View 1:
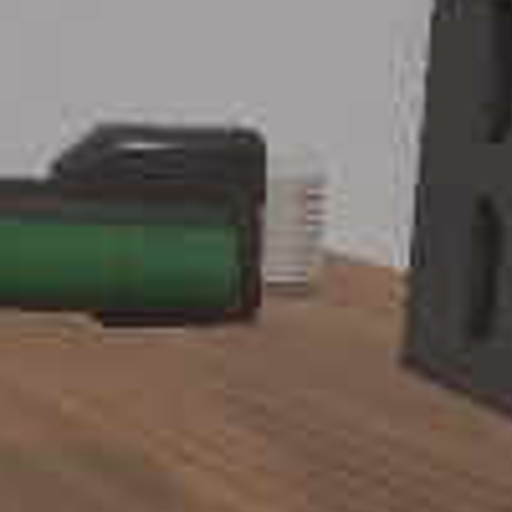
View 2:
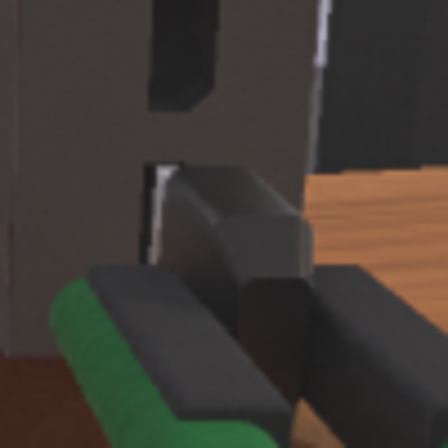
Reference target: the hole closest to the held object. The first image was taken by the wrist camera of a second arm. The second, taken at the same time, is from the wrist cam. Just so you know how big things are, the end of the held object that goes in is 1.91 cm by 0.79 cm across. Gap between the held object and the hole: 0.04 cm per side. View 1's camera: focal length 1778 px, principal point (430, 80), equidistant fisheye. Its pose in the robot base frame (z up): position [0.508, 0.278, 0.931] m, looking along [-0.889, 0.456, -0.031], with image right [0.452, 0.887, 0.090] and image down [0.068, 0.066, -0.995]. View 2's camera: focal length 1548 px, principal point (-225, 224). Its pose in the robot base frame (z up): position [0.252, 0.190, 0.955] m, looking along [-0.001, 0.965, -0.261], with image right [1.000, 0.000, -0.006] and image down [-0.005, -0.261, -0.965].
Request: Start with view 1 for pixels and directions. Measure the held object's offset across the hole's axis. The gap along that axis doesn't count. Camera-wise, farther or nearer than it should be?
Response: Farther

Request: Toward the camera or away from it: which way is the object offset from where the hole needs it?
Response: Away

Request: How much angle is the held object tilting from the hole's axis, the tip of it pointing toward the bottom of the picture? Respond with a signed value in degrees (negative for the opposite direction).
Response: -2

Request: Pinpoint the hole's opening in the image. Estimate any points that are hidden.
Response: (482, 272)

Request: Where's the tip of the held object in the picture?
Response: (312, 224)

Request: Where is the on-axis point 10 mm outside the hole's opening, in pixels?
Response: (415, 271)

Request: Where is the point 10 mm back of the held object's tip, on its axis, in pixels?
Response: (239, 225)

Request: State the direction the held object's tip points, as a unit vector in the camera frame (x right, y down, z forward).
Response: [0.89, 0.03, 0.45]

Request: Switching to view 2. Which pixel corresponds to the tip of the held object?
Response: (183, 244)

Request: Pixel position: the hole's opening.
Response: (172, 234)

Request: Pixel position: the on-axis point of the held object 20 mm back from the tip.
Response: (230, 302)

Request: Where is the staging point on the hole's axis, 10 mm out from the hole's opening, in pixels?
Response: (191, 254)

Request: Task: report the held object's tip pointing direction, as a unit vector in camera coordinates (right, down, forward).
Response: [0.00, -0.30, 0.95]

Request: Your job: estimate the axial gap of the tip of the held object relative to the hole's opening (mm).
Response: 23.0

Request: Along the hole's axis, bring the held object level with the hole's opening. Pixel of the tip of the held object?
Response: (140, 197)

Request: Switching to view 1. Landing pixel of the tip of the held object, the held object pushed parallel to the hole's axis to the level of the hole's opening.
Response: (469, 229)

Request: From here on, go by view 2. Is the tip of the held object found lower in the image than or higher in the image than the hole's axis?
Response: Higher

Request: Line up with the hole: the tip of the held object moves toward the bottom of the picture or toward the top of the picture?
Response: Down

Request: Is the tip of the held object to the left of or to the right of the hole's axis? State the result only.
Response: Left

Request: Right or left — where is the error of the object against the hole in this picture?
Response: Left
